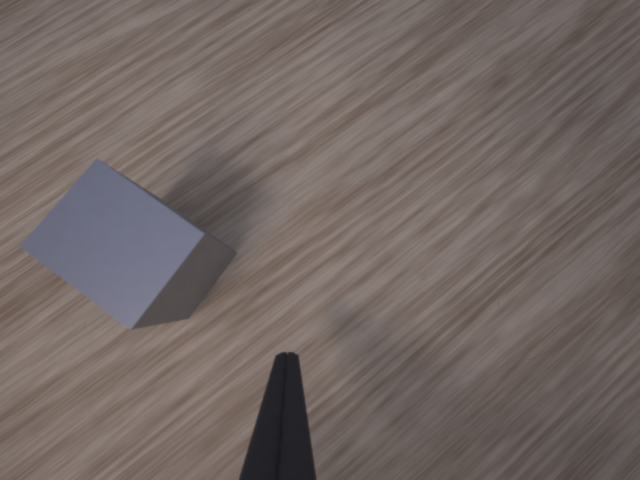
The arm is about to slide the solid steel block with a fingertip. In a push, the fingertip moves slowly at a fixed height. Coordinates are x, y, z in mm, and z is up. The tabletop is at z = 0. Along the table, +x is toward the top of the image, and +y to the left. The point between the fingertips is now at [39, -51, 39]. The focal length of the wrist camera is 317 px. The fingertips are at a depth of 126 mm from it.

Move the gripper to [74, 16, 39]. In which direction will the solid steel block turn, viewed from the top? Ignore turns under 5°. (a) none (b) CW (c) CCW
b

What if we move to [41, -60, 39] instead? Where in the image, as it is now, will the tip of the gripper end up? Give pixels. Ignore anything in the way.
[311, 351]

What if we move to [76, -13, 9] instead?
[218, 271]
